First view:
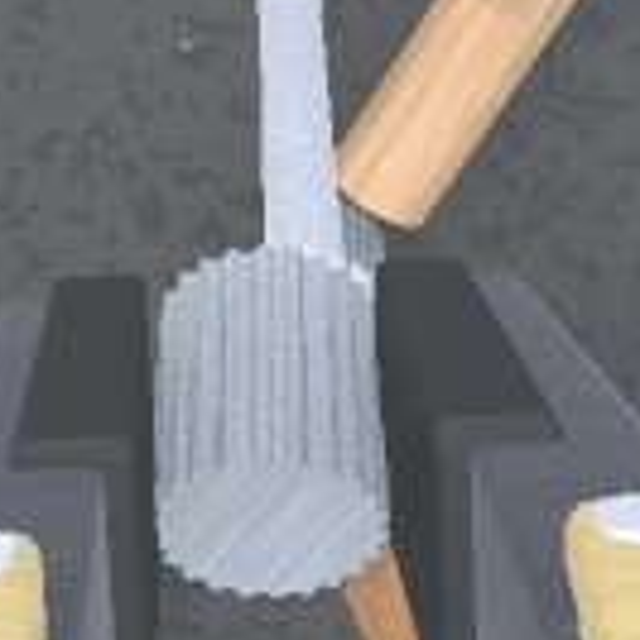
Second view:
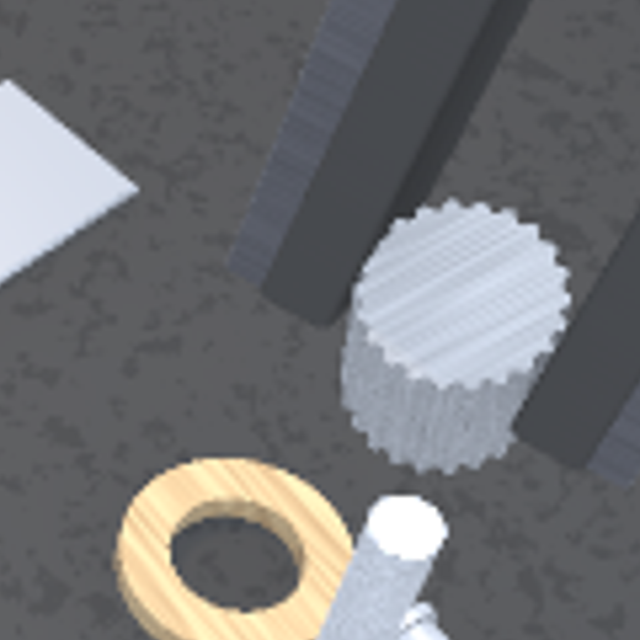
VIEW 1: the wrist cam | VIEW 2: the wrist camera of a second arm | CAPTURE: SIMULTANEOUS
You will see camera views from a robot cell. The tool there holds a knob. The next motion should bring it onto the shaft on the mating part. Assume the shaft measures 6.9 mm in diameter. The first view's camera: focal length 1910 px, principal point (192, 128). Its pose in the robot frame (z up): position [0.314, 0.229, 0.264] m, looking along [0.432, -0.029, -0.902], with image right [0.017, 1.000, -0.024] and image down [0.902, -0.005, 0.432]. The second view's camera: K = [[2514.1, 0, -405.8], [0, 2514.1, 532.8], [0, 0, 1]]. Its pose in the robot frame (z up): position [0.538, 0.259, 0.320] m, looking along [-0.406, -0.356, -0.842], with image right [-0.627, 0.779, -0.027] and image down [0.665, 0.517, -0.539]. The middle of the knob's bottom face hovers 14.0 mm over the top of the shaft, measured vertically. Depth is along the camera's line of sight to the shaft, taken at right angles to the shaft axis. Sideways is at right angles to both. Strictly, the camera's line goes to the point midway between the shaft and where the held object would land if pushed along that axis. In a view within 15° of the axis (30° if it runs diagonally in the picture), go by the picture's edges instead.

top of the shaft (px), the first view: (305, 284)
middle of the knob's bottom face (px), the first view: (269, 319)
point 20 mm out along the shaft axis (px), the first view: (313, 417)
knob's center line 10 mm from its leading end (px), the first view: (269, 421)
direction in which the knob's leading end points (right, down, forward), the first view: [0.03, -0.68, 0.73]
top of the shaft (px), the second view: (406, 526)
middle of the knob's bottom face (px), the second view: (439, 384)
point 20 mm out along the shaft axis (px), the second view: (464, 400)
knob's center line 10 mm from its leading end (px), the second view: (450, 340)
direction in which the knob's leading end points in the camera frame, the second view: [0.22, 0.32, 0.92]
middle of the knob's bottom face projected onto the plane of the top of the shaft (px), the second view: (401, 472)
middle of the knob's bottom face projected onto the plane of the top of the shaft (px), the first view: (267, 233)
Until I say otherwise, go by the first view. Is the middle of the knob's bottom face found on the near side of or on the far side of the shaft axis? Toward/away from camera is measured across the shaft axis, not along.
near side
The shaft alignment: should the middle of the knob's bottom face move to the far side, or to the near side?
far side
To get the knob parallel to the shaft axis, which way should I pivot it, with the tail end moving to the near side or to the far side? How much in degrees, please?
17 deg to the near side
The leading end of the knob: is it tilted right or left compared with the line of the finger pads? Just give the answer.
right
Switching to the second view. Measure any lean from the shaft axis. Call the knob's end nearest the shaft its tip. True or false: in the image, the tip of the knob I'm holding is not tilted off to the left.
True
